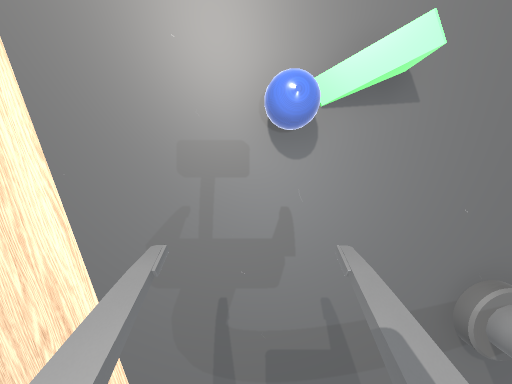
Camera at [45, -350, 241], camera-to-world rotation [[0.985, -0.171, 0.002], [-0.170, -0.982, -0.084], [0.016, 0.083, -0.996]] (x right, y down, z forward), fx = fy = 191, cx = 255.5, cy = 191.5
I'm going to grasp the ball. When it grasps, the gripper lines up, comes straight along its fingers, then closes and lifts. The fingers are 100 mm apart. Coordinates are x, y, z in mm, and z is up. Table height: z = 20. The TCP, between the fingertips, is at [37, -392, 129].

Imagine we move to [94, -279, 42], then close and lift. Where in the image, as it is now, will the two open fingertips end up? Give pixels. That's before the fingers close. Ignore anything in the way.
[239, 97] and [338, 99]

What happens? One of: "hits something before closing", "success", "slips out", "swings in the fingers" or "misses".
success
